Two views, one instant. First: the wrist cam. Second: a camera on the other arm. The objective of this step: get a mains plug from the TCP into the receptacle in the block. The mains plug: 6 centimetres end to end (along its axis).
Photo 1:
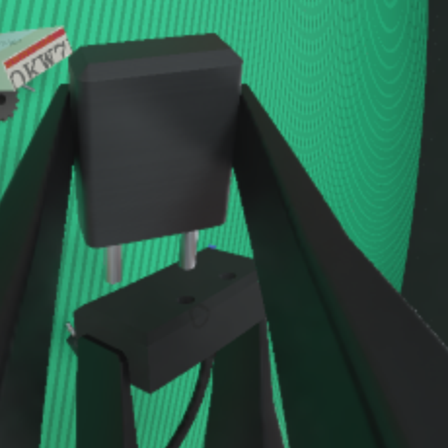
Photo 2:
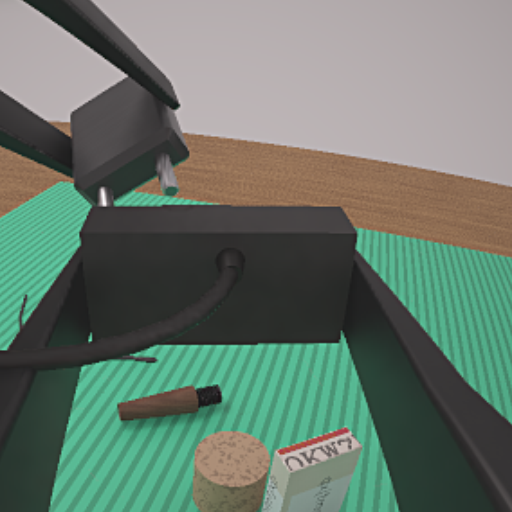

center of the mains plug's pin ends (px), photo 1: (150, 272)
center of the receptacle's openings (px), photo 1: (207, 287)
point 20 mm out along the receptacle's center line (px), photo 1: (205, 221)
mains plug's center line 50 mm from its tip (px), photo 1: (155, 93)
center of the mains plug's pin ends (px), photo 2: (139, 209)
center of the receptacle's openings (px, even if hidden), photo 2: (226, 227)
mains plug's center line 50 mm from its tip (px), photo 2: (119, 114)
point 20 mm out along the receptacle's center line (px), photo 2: (222, 196)
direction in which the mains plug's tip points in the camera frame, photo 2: [0.21, 0.72, -0.66]
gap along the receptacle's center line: 12.6 mm
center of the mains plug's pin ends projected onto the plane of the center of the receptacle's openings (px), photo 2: (134, 229)
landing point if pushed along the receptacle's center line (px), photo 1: (152, 316)
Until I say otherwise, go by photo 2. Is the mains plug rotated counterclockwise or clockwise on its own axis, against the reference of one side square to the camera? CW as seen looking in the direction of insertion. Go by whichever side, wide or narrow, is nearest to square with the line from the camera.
clockwise
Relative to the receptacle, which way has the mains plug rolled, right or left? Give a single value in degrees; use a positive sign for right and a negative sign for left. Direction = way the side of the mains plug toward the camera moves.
-30.1
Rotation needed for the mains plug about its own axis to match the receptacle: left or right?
right
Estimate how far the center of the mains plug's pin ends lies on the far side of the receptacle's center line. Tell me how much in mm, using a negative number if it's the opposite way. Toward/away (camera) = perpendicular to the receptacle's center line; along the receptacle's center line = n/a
2.1
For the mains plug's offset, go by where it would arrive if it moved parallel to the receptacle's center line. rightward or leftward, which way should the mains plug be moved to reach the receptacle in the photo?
rightward
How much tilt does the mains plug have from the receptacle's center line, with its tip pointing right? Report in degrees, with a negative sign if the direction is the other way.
13.6
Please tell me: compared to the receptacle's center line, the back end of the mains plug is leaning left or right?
left
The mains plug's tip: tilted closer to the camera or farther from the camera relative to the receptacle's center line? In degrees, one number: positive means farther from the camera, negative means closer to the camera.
17.3
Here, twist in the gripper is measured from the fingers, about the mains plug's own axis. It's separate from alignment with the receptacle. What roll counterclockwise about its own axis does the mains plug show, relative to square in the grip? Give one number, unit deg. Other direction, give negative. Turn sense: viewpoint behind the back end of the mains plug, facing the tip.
14.7
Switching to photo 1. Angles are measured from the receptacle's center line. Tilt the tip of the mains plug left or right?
Right
